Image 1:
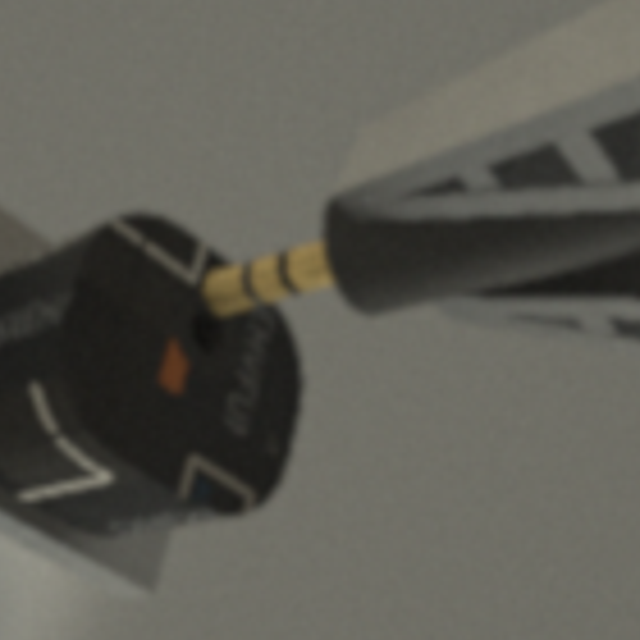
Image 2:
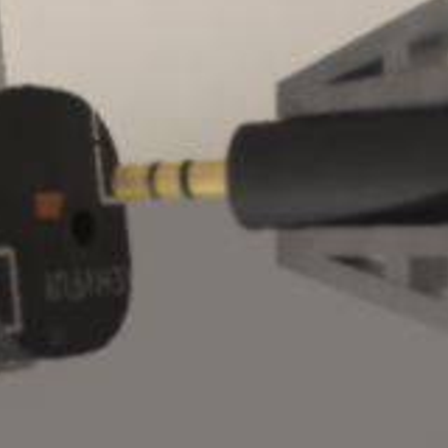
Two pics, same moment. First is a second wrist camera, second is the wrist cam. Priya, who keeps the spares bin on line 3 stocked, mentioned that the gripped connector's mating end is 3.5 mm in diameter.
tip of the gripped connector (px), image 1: x=214, y=294
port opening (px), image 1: x=207, y=332
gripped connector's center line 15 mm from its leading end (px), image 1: x=370, y=250
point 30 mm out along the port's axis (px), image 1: x=508, y=235
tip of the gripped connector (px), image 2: x=118, y=182
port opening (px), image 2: x=83, y=227
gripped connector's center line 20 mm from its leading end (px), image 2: x=313, y=173
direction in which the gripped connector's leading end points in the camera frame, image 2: [-0.83, 0.00, 0.56]
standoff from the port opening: 5 mm
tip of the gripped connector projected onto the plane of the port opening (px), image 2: x=80, y=189
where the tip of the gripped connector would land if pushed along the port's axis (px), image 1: x=175, y=307
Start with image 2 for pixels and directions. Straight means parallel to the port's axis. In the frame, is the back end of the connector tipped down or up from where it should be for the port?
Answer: down
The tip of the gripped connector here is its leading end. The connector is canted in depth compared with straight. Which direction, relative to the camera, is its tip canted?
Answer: Toward the camera
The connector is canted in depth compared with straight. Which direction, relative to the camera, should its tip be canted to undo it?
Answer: Away from the camera
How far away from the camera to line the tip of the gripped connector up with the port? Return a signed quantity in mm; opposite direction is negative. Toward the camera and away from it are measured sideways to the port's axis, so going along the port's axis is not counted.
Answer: -1
